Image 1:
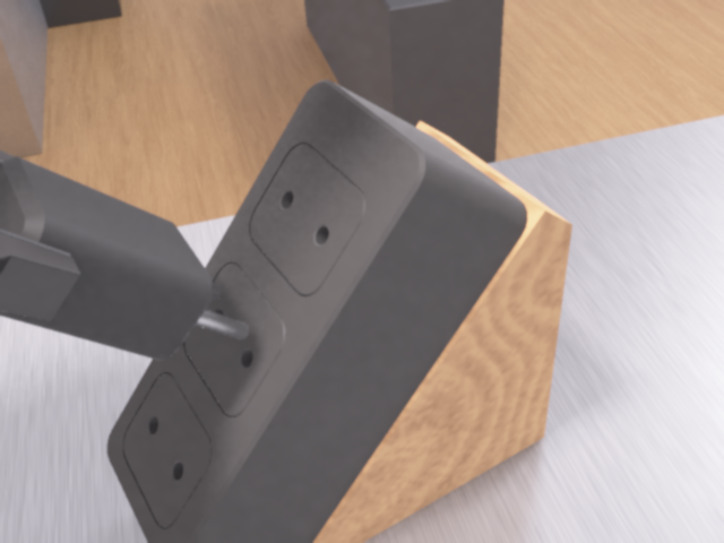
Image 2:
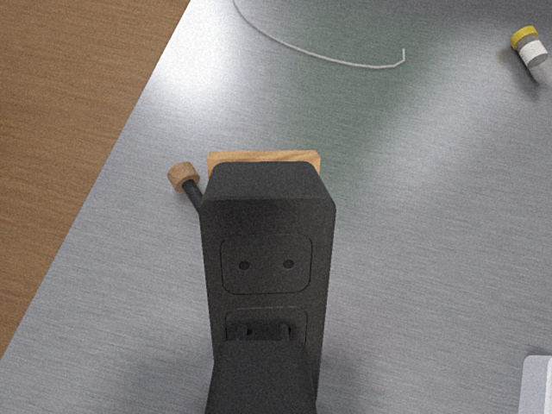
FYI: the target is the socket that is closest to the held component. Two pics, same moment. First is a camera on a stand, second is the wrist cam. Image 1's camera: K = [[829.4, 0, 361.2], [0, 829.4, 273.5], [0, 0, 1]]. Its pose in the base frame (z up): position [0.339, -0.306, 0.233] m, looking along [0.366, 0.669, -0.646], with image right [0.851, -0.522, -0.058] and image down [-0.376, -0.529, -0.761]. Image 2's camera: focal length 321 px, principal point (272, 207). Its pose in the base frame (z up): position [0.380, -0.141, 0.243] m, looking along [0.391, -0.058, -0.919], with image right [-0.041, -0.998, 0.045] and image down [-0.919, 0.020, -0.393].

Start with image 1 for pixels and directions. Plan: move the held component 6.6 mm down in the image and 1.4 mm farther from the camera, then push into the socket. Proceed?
No. Swing the held component's rear end 5° down in the image, pivoting on its leading end. Then make that move, and slide it straight in.

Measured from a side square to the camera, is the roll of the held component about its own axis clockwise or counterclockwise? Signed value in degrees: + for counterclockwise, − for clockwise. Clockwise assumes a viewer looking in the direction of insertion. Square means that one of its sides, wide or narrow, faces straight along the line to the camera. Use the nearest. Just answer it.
-23
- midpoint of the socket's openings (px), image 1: (230, 337)
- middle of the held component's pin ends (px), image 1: (231, 311)
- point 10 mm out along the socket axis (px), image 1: (200, 330)
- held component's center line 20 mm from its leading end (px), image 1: (169, 290)
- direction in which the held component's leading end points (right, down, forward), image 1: [0.66, 0.30, 0.69]
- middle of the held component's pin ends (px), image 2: (262, 326)
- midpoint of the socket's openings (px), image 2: (266, 332)
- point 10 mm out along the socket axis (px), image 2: (267, 349)
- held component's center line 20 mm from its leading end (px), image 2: (262, 362)
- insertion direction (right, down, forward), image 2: [-0.06, -0.43, 0.90]
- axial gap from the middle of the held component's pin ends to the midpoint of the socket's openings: 3.0 mm
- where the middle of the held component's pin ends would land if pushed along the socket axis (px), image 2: (262, 322)
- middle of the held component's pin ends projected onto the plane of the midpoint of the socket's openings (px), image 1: (239, 313)

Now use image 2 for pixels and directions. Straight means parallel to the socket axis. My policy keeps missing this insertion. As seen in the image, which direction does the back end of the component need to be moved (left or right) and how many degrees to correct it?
Right, 3 degrees

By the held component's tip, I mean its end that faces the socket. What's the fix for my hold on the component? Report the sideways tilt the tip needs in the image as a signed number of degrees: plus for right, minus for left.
-3°
